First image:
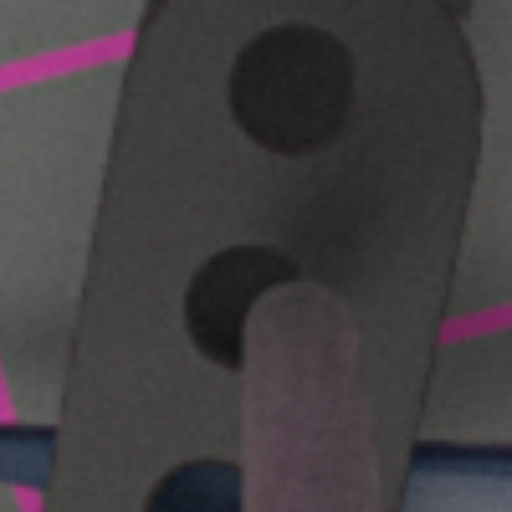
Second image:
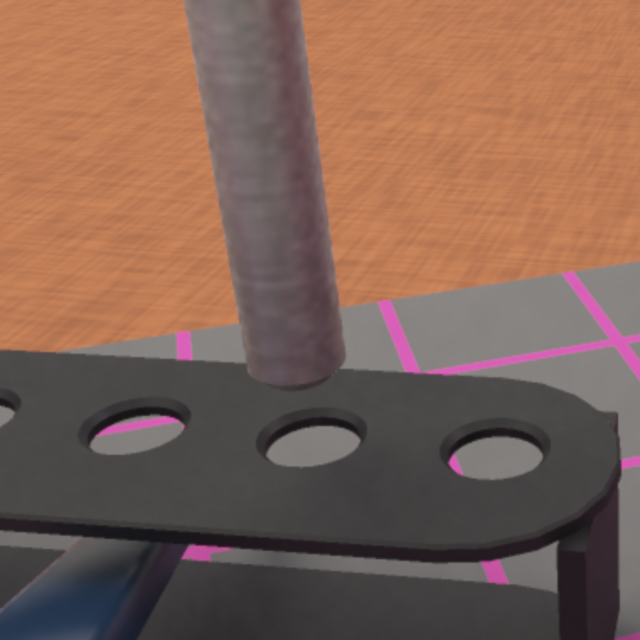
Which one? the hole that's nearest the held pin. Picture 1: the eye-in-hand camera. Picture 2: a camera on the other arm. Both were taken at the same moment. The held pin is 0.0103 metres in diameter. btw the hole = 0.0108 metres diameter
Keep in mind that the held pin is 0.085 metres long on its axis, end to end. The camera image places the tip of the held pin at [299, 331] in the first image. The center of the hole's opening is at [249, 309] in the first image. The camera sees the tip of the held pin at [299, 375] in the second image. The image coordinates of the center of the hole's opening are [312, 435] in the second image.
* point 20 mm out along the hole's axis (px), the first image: [249, 365]
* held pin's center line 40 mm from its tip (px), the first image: [309, 462]
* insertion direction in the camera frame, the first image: [-0.08, -0.30, 0.95]
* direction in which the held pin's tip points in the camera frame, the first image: [-0.08, -0.30, 0.95]
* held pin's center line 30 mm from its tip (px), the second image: [257, 102]
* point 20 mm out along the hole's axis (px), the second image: [288, 277]
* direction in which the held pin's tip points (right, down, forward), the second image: [0.01, 0.88, 0.47]
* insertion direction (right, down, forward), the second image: [0.01, 0.88, 0.47]
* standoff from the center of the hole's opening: 10.6 mm
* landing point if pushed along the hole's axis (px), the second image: [311, 457]
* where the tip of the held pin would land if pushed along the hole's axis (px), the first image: [297, 302]

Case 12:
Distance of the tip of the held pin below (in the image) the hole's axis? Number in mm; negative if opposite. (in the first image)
-0.5

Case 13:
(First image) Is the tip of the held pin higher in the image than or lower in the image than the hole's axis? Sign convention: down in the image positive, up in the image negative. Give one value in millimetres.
-0.5
